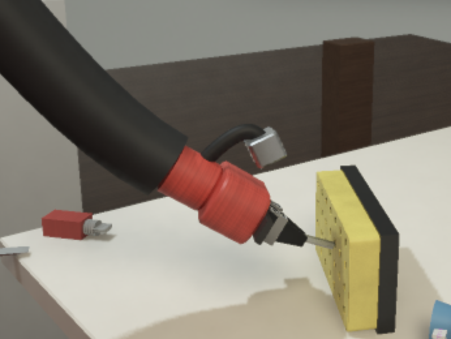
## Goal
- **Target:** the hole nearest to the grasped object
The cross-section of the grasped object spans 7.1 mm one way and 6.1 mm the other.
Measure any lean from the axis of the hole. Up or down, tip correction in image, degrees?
Up 19°
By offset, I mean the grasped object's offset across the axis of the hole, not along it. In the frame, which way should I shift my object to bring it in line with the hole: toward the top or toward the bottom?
top
